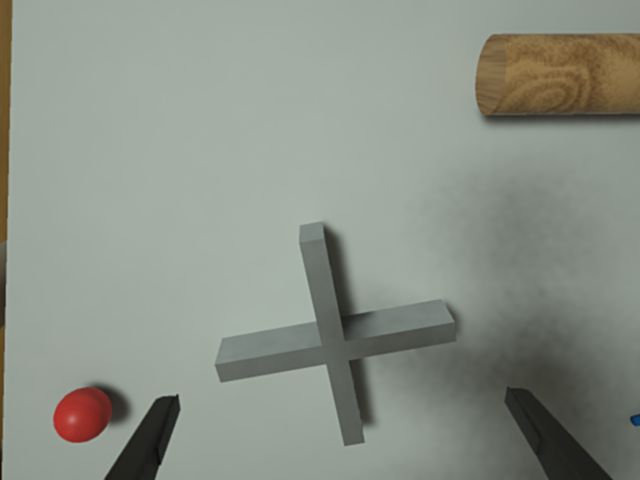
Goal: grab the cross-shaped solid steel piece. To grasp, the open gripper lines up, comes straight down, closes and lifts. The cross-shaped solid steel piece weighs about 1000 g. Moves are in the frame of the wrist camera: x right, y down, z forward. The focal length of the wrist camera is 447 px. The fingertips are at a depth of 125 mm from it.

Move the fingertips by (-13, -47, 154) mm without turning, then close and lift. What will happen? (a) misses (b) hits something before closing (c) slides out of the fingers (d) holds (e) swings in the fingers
e

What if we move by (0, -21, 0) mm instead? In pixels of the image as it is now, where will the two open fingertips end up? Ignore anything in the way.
(179, 326) and (505, 320)

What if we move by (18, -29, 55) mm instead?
(267, 280) and (492, 276)

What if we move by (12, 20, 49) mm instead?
(250, 408) and (483, 402)
